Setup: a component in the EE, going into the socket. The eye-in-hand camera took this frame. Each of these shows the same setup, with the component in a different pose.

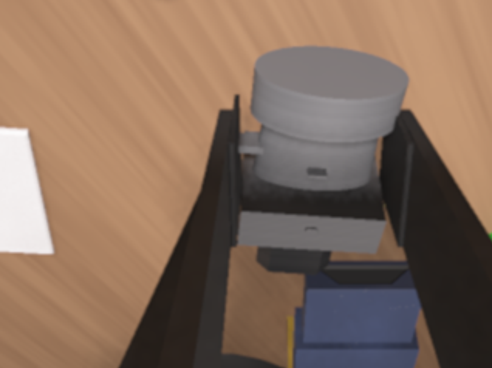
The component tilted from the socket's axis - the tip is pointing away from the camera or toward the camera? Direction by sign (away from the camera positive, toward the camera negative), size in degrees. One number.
-1

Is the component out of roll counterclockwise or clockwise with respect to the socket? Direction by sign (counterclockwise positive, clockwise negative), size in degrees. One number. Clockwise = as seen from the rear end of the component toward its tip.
0

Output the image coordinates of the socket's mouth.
(364, 274)

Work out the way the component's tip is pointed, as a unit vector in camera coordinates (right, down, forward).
[-0.10, 0.72, 0.68]

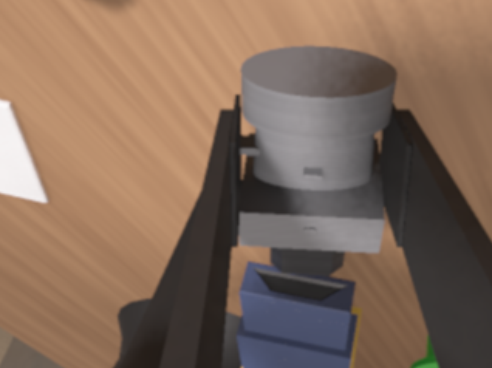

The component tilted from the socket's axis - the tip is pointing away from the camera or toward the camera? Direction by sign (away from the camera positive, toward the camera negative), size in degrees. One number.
-9

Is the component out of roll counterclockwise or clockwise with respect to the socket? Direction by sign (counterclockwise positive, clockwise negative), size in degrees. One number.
9

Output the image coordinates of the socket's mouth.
(297, 286)

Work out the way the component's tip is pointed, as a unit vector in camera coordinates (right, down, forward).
[0.00, 0.73, 0.68]

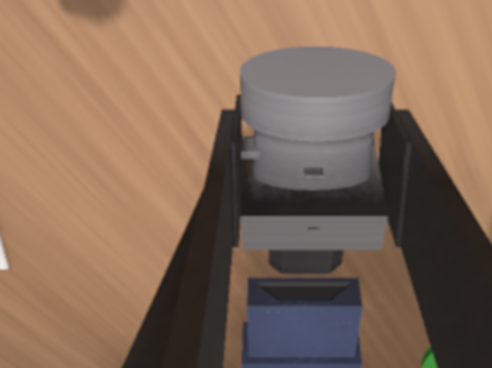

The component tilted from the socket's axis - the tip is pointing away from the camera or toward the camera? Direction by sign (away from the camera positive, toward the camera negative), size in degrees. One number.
0

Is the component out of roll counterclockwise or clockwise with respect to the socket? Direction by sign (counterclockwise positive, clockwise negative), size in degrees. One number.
0

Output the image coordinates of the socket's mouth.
(304, 291)

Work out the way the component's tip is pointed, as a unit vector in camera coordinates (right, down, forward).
[0.00, 0.73, 0.68]

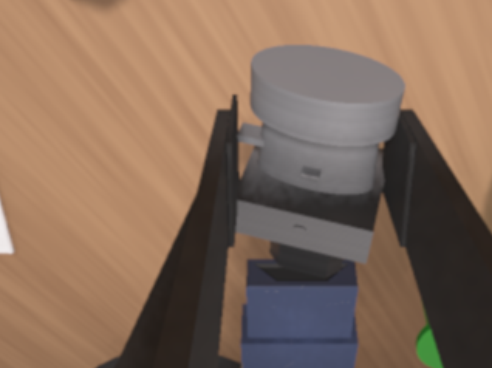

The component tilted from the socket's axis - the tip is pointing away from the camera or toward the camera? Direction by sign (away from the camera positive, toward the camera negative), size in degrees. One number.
1

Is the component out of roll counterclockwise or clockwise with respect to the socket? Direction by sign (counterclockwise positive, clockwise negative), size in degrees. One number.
-16

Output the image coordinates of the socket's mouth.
(301, 272)

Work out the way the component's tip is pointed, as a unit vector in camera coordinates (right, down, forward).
[-0.04, 0.71, 0.70]

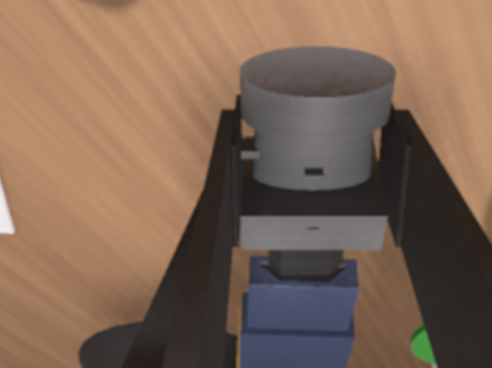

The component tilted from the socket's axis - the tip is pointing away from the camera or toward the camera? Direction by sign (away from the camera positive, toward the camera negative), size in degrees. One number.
-6

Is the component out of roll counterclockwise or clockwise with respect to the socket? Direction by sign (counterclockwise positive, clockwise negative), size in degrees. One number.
1

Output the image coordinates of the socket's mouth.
(303, 271)

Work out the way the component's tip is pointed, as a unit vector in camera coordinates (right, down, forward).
[0.00, 0.73, 0.68]
